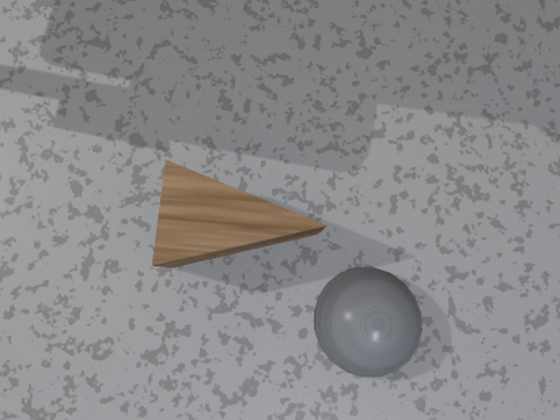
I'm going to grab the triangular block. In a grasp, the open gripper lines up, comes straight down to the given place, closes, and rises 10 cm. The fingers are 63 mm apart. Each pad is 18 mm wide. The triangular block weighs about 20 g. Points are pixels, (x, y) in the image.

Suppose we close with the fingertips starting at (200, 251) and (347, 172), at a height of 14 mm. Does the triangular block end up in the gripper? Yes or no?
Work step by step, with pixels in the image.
Way in: a finger hits the triangular block at (177, 223).
Answer: No
